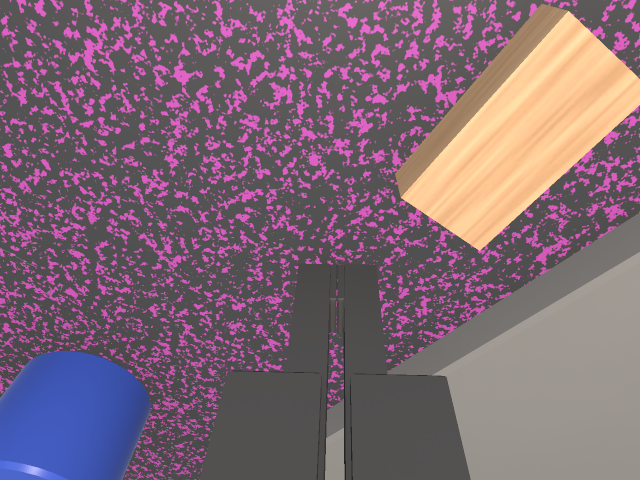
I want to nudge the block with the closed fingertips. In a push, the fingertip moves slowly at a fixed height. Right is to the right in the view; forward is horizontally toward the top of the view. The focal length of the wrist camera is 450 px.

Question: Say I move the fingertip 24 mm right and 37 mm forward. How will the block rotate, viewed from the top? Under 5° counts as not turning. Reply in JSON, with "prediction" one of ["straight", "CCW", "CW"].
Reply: {"prediction": "CW"}
